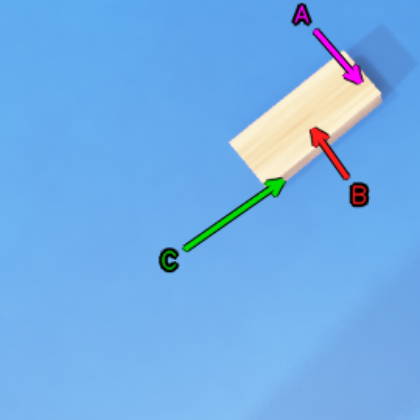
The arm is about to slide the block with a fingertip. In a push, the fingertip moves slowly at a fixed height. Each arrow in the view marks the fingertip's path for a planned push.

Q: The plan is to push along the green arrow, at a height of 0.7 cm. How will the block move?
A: It slides, and turns counterclockwise by about 10° (seen from above).
